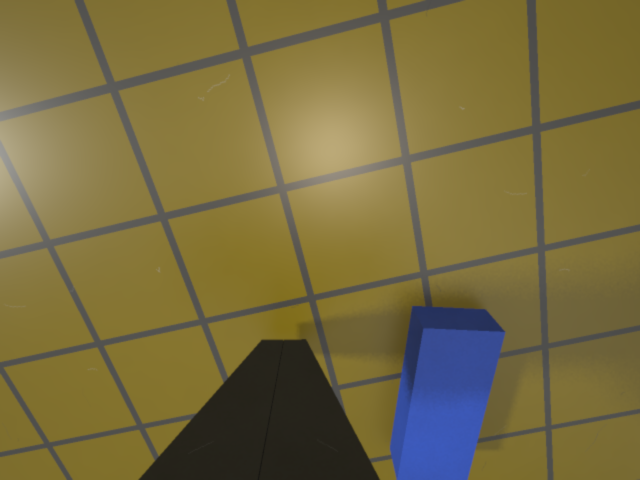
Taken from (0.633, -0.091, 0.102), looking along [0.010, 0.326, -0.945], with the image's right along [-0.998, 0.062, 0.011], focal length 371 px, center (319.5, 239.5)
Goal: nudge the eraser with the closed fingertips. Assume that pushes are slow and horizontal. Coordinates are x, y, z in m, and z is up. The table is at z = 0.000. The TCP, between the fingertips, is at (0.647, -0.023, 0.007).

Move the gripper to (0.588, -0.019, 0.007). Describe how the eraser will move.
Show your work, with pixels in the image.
The push goes from (284, 353) to (479, 354).
In the image, it goes mostly right.
The center of mass is at (440, 397).
The push's line passes above the center of mass.
Pushing right, above the center of mass, turns it clockwise.
Answer: It slides, and turns clockwise by about 45° (seen from above).
